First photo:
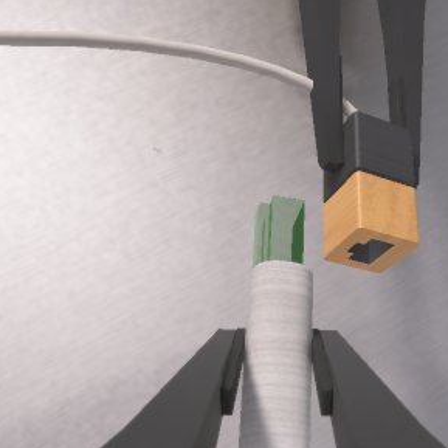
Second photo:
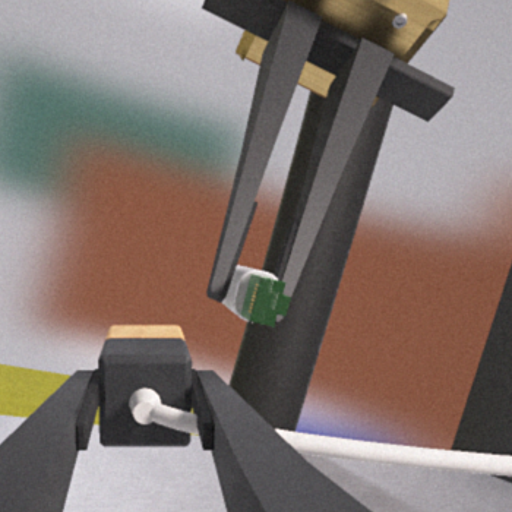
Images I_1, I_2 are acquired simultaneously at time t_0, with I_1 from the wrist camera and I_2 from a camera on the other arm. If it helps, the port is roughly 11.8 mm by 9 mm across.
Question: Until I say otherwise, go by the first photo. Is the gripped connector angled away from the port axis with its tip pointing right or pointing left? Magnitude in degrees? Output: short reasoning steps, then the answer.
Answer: Tip at (283, 211)
30 mm back along its center line: (277, 346)
If it were straight, that would be at (280, 345)
The difference has a component of 3.0 px left
At about 5.18 px/mm, that's 3.0 / 5.18 = 0.6 mm
Its tail end leans asin(0.6 / 30) = 1° that way, so its tip points right
Answer: Right, 1 degree
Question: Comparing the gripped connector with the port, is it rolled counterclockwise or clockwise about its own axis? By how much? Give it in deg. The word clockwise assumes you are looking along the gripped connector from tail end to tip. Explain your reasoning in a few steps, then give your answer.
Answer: Across its tip, its midline runs from (262, 208) to (303, 214)
Matched to the port, that would run from (263, 206) to (301, 216)
So it's rolled about 13° counterclockwise
Answer: Counterclockwise, 13 degrees
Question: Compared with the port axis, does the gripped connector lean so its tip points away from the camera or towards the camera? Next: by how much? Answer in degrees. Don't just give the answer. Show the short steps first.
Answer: If it were straight, the gripped connector would be seen about 58° from end-on
It's seen about 59° from end-on
Its tail end leans 59 - 58 = 1° away from the camera, so its tip points towards the camera
Answer: Towards, 1 degree
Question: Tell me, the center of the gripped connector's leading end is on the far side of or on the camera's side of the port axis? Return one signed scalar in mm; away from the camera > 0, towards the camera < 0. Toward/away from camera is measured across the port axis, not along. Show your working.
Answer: The first photo: tip at (283, 211), port at (370, 251)
The second photo: tip at (267, 302), port at (145, 362)
Let g be the gap along the axis, d the offset away from the first photo's camera, and s the offset to the right in the first photo
s ≈ -20.0 mm
In the first photo it looks -9.5 mm out along the axis: 0.88 g + 0.47 d + 0.03 s = -9.5
In the second photo it looks 15.2 mm out along the axis: 0.22 g - 0.85 d + 0.48 s = 15.2
Solving: g = 4.8 mm, d = -27.9 mm
Answer: -27.9
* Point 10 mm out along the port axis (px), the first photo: (372, 287)
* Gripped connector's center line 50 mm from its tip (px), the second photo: (238, 287)
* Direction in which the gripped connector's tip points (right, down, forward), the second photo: [-0.01, 0.18, -0.98]
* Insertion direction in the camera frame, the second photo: [0.00, 0.21, -0.98]
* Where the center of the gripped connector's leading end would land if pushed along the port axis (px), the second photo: (271, 304)
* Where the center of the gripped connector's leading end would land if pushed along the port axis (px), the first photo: (283, 191)
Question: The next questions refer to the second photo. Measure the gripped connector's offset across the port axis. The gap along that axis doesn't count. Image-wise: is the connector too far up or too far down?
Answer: Too far up
